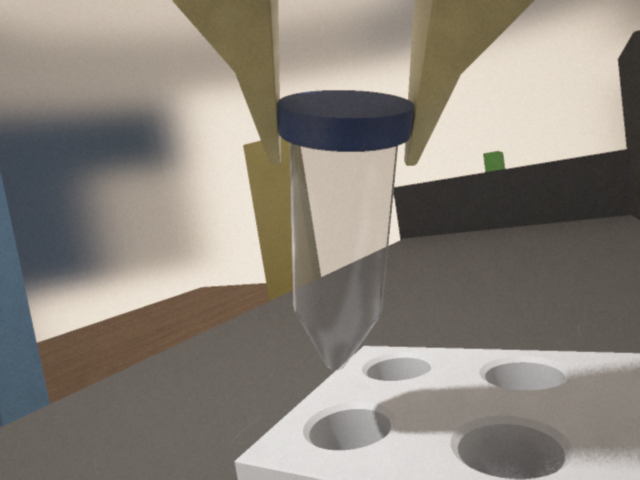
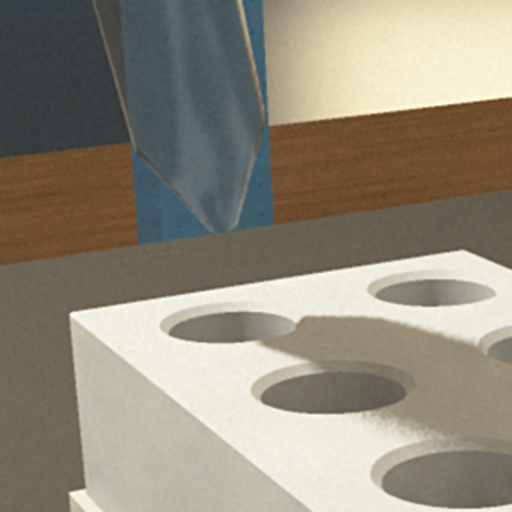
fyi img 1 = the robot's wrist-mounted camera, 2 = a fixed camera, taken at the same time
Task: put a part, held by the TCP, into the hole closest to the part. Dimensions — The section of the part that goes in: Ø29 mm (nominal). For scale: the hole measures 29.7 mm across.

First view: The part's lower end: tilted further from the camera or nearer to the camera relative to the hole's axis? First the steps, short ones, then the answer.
If it were straight, the part would be seen about 70° from end-on
It's seen about 46° from end-on
Its tail end leans 70 - 46 = 24° nearer to the camera, so its lower end points further from the camera
So: further
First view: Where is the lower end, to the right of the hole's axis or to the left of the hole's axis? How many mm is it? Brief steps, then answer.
Lower end at (335, 362), hole at (348, 423)
Gap along the axis ≈ 22.9 mm
Pushed straight in, it lands at (345, 424)
Its miss has a component of 3.7 px to the left
Scale that way ≈ 2.78 px/mm
Offset = 3.7 / 2.78 = 1.3 mm
So: 1.3 mm left
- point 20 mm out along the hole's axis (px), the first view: (340, 370)
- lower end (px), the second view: (222, 223)
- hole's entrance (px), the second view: (232, 321)
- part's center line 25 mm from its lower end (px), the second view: (199, 132)
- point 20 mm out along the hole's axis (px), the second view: (227, 236)
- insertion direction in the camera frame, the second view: [0.03, 0.94, 0.34]
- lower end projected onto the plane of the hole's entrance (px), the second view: (227, 320)
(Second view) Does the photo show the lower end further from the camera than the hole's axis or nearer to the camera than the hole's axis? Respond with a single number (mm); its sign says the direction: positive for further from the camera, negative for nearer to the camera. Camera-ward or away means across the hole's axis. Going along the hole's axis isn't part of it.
0.8
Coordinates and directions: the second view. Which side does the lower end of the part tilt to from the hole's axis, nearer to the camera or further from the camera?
further
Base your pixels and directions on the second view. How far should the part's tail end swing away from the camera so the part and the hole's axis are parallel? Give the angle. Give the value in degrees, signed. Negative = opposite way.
25
